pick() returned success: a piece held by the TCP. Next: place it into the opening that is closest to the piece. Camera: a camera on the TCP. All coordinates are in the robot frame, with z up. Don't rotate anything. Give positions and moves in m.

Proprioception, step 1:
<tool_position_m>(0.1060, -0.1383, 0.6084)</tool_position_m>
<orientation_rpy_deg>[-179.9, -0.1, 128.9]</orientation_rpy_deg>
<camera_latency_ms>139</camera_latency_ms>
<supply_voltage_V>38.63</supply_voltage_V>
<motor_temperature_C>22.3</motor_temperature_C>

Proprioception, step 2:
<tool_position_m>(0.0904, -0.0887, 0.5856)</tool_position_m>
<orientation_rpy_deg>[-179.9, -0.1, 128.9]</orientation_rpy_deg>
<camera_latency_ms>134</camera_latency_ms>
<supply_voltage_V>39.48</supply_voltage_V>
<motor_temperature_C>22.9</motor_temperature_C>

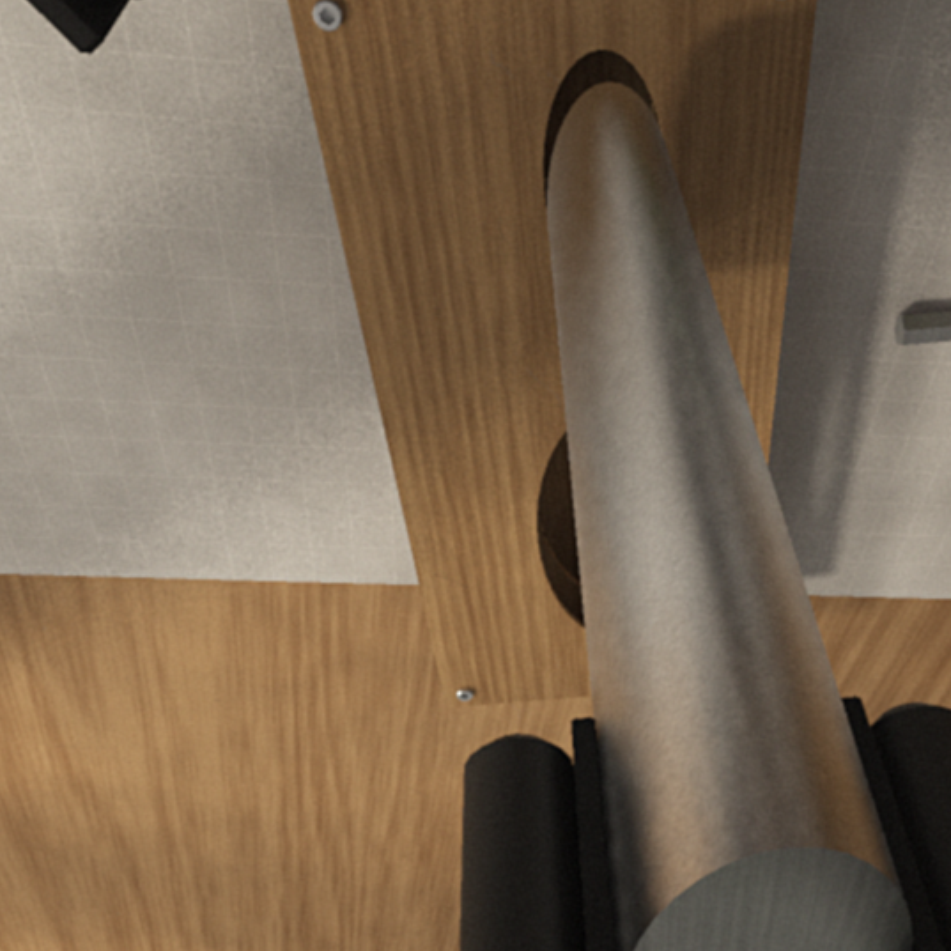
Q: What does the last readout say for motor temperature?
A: 22.9 C
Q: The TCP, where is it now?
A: (0.0904, -0.0887, 0.5856)
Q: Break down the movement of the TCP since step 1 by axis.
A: (-0.0156, 0.0496, -0.0228)
